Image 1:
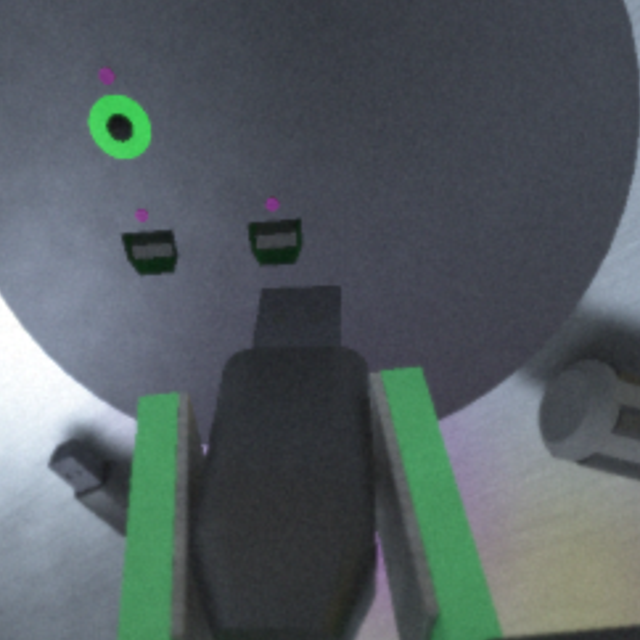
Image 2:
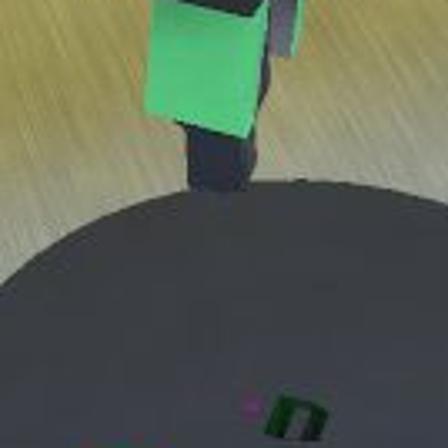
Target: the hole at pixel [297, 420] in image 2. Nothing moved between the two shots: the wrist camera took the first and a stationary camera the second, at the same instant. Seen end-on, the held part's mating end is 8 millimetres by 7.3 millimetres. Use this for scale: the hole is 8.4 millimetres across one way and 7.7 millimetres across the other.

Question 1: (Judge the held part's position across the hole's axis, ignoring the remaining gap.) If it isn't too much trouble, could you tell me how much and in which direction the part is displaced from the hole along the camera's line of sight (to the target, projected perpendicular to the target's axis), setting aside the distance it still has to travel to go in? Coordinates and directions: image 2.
7 mm away from the camera
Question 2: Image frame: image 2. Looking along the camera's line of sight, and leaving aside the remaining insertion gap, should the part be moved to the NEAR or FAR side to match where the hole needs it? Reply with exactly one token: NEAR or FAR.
NEAR
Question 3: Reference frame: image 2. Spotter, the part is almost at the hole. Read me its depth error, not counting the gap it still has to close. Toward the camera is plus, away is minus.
-7 mm
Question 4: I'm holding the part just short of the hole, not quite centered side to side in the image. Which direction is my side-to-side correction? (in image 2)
Rightward.
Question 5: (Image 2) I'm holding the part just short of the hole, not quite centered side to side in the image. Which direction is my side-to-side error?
Leftward.
